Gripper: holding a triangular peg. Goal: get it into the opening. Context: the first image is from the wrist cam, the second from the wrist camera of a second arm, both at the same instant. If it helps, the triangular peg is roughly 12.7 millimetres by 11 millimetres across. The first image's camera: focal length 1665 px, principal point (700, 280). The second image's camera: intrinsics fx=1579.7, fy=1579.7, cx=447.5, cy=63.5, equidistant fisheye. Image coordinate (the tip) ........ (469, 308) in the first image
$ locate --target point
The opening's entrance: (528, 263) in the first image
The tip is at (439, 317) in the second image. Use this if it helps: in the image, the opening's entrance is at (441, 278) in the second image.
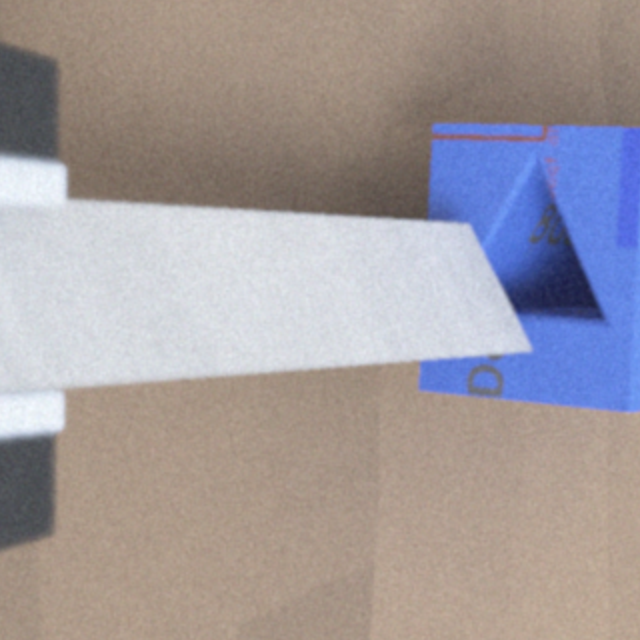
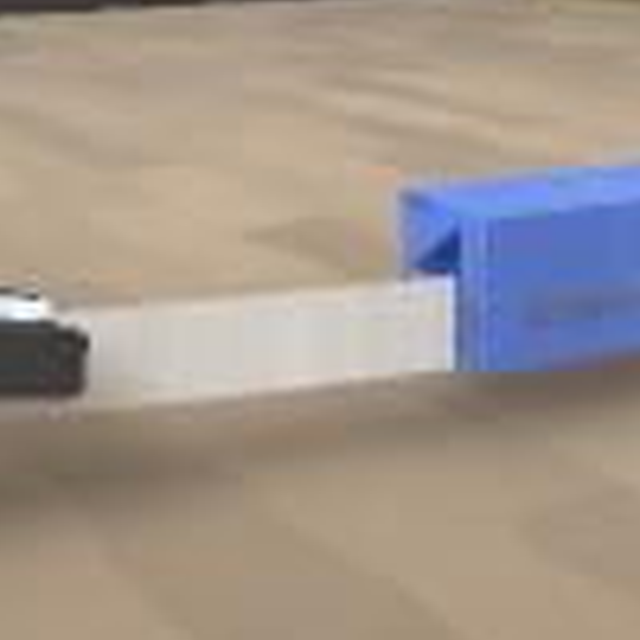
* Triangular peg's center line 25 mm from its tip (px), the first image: (291, 312)
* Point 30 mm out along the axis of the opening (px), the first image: (308, 254)
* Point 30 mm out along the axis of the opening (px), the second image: (241, 306)
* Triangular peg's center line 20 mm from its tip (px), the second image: (306, 332)
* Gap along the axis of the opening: 2.6 mm
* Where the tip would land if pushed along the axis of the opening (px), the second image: (456, 314)
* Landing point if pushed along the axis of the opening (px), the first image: (485, 307)

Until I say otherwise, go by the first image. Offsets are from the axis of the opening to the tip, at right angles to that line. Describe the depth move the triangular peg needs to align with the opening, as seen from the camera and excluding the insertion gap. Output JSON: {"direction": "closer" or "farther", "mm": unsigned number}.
{"direction": "closer", "mm": 4.3}

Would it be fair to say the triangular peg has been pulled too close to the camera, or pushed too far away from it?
pushed

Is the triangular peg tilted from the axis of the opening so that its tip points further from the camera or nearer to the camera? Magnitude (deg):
2° further

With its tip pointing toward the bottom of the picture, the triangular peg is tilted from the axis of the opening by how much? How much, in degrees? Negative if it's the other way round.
-1

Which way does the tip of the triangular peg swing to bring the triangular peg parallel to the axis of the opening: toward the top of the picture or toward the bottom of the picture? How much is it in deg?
1° down

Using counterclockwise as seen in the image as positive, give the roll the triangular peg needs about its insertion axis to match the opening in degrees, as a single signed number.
-3

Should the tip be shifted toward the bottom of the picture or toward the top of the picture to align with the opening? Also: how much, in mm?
4.0 mm up

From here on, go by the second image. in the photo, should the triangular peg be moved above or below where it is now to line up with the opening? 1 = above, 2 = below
1

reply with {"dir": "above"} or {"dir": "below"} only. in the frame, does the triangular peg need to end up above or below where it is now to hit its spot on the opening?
{"dir": "above"}
